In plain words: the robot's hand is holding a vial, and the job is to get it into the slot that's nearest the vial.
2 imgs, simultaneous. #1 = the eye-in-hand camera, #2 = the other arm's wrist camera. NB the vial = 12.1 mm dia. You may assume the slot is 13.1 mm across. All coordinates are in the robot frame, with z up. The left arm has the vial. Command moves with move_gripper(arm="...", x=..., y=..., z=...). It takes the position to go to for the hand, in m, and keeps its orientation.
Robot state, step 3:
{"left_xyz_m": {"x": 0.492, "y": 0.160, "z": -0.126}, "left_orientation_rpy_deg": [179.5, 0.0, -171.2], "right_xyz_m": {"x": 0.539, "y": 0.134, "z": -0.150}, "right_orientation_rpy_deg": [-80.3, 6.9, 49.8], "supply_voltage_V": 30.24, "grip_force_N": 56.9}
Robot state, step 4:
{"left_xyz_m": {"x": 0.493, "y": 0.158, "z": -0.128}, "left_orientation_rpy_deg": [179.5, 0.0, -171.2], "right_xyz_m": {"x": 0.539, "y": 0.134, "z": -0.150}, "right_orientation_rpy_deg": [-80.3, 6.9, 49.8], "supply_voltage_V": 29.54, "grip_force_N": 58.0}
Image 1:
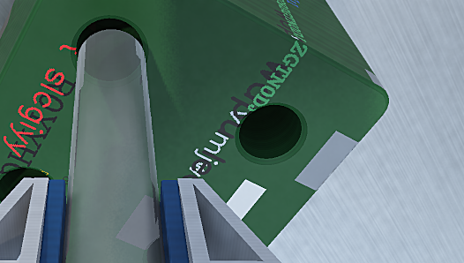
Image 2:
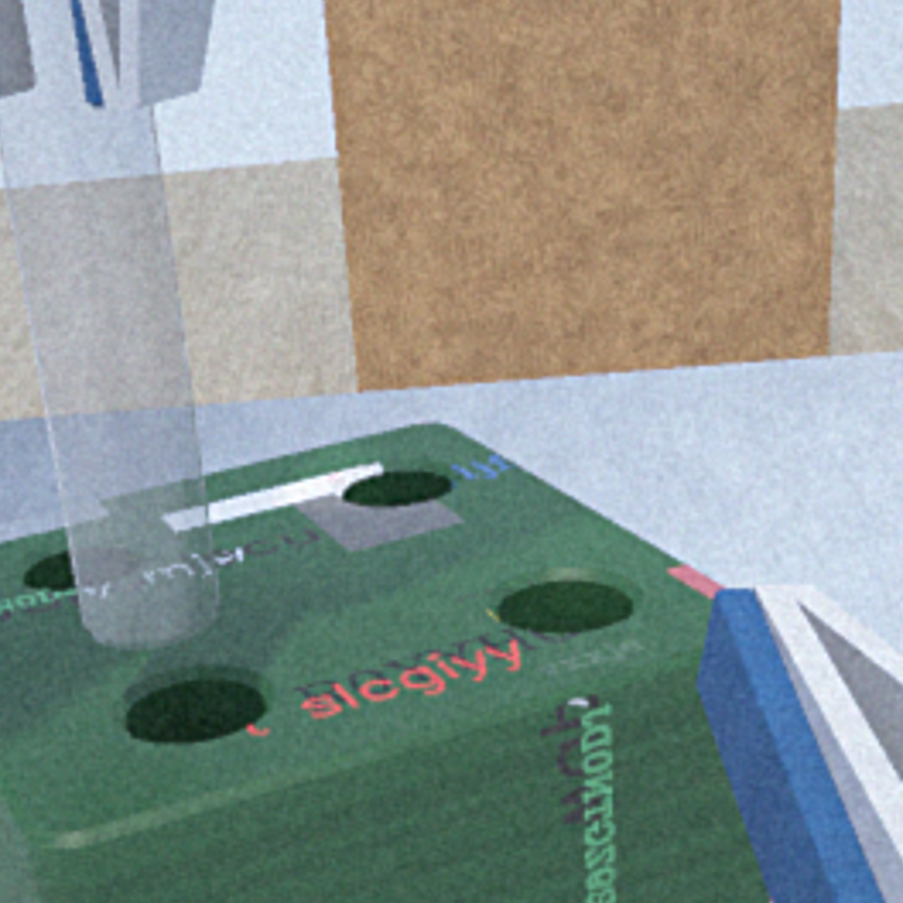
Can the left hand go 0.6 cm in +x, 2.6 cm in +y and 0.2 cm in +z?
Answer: move_gripper(arm="left", x=0.499, y=0.184, z=-0.126)

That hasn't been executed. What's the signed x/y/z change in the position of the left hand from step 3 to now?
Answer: {"x": 0.001, "y": -0.002, "z": -0.002}

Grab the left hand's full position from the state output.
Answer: {"x": 0.493, "y": 0.158, "z": -0.128}
